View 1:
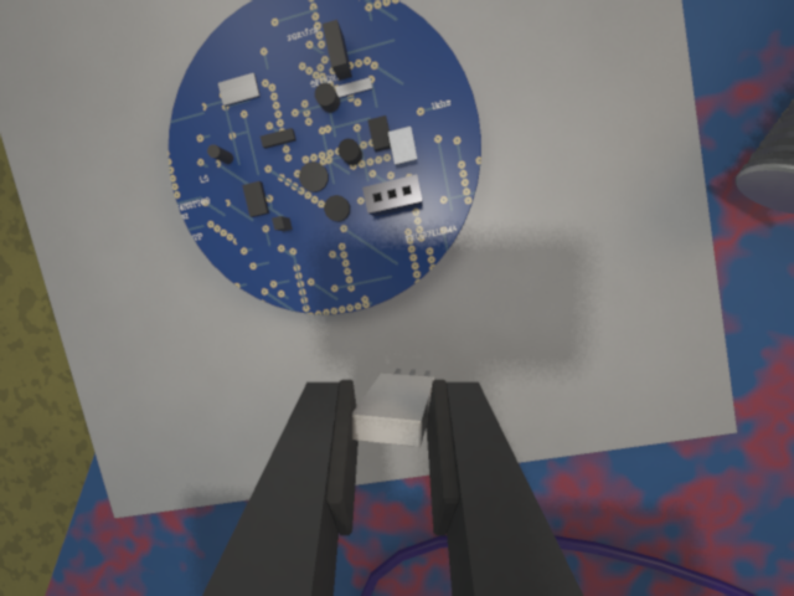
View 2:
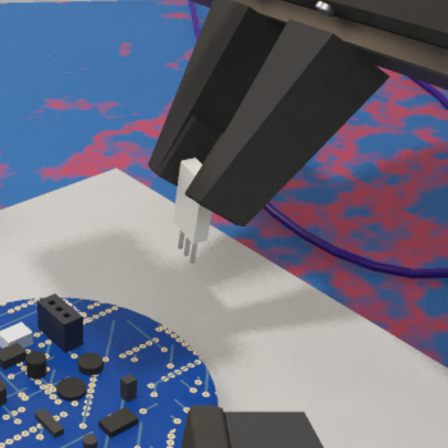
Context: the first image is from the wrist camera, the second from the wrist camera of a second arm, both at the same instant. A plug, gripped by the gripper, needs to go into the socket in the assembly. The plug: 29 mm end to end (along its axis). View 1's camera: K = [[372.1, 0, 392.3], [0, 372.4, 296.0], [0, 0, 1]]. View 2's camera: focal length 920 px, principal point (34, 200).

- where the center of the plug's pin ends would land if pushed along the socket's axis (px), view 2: (185, 262)
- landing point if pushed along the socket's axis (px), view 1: (413, 368)
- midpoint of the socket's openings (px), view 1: (392, 194)

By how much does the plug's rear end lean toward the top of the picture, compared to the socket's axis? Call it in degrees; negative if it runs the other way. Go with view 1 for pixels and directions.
-1
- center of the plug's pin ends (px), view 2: (186, 255)
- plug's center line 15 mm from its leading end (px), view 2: (192, 212)

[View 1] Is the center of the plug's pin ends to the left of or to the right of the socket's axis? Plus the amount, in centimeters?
0.53 cm right

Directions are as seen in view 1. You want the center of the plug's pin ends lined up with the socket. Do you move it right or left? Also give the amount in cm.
0.53 cm left
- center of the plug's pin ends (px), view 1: (413, 371)

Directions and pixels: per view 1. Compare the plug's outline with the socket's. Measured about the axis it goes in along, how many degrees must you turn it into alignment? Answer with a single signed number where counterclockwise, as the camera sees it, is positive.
+12 degrees

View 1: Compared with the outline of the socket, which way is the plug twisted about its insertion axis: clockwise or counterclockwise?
It's twisted clockwise.
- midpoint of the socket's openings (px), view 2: (59, 308)

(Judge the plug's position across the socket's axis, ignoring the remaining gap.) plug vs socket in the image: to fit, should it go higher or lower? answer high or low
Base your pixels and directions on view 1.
high

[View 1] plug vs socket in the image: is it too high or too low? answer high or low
low
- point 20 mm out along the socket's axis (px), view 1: (380, 176)
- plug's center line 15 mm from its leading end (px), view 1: (401, 396)

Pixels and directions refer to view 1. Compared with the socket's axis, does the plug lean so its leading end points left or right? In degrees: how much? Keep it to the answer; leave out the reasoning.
6° right

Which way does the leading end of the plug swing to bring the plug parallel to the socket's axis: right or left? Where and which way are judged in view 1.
left

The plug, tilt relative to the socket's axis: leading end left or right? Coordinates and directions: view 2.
left

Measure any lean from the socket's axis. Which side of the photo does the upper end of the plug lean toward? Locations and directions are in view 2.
The right.

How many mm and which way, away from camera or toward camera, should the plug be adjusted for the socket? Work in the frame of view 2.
23.4 mm toward the camera.
